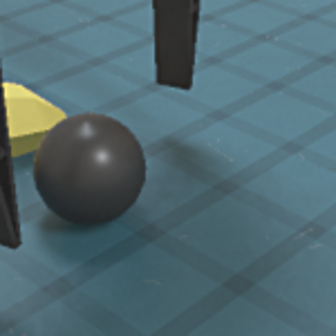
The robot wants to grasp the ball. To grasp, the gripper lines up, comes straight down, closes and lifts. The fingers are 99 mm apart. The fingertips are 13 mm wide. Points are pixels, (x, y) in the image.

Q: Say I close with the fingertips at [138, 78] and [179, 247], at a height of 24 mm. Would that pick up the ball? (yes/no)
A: no
